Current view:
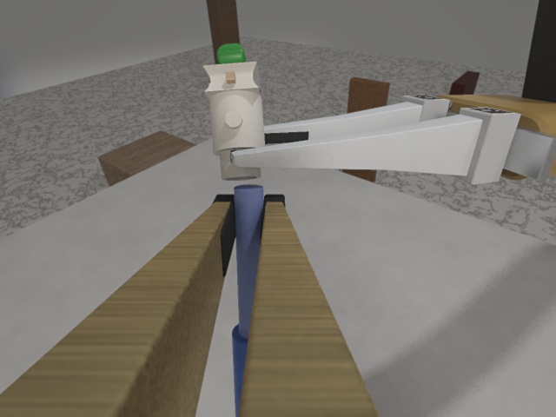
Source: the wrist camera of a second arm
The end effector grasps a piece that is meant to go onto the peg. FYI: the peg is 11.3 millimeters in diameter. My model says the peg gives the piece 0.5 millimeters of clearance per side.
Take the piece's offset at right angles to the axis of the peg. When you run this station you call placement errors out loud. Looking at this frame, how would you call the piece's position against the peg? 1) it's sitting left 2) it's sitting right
1
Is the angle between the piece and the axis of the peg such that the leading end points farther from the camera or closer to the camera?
closer
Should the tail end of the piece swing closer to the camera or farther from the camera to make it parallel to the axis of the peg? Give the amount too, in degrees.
17 degrees closer
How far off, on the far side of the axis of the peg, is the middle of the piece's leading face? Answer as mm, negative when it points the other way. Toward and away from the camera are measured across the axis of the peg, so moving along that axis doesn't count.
5.8
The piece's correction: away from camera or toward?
Toward the camera.
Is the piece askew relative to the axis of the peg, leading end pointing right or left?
right
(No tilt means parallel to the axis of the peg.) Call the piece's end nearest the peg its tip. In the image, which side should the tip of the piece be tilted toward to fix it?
Left
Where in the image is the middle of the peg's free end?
(248, 187)
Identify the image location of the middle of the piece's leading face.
(241, 178)
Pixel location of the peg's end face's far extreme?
(248, 184)
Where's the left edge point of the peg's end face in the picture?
(233, 187)
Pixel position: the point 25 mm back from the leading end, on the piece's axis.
(236, 115)
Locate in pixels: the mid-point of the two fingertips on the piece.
(224, 148)
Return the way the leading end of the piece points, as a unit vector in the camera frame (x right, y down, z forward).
[0.07, 1.00, -0.01]
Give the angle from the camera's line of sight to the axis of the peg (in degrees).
77
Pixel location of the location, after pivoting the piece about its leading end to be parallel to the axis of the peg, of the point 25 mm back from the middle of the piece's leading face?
(239, 112)
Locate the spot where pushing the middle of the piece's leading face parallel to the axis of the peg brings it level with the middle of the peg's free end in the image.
(241, 184)
